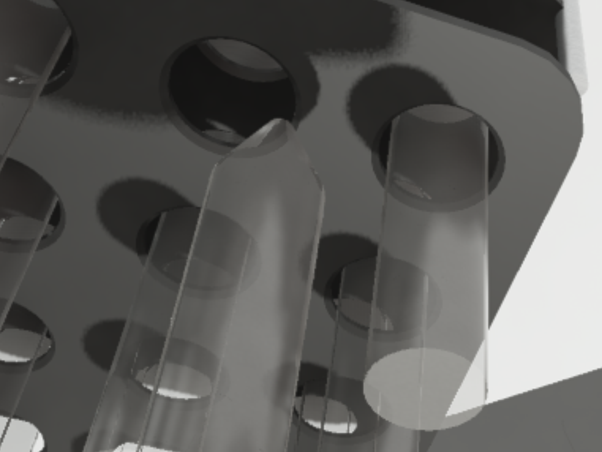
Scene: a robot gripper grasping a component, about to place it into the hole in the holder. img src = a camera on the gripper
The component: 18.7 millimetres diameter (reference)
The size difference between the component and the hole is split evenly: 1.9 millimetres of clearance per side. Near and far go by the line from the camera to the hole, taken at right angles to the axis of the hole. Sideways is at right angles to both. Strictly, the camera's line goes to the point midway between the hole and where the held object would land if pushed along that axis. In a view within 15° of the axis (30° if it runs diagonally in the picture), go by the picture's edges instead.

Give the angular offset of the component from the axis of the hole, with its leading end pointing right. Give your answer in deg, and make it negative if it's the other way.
-1
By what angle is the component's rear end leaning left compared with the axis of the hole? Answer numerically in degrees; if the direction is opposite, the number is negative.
-1
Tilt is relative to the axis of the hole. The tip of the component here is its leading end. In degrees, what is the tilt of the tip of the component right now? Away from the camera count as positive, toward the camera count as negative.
-2°
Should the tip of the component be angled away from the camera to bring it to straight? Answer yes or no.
yes
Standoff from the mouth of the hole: 8 mm
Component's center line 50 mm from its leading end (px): (235, 345)
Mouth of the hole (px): (231, 100)
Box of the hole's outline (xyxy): [166, 43, 294, 152]
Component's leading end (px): (280, 129)
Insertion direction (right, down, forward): [0.00, -0.73, 0.68]
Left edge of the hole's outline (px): (167, 80)
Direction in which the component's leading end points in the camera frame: [0.00, -0.76, 0.65]
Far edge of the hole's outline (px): (219, 149)
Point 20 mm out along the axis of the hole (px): (210, 168)
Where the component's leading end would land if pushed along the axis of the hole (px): (287, 102)
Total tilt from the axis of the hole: 2°
